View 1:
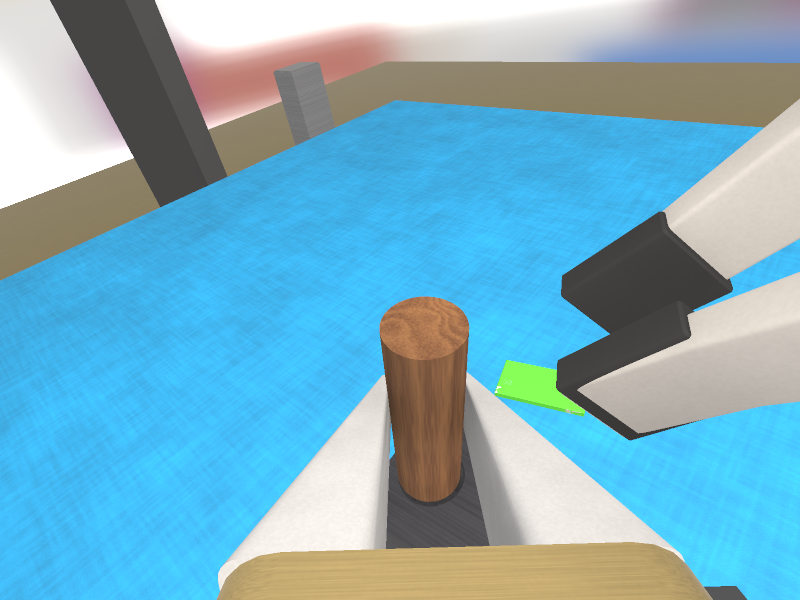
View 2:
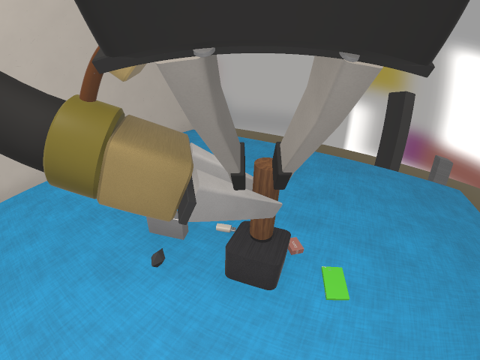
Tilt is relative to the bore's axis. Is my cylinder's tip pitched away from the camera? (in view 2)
Yes.
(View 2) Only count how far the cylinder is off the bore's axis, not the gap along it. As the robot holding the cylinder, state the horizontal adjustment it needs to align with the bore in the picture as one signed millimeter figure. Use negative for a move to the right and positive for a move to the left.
-1 mm
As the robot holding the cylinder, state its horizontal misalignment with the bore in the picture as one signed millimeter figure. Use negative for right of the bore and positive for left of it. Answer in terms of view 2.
+1 mm
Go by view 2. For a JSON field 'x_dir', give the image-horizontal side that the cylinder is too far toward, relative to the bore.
left
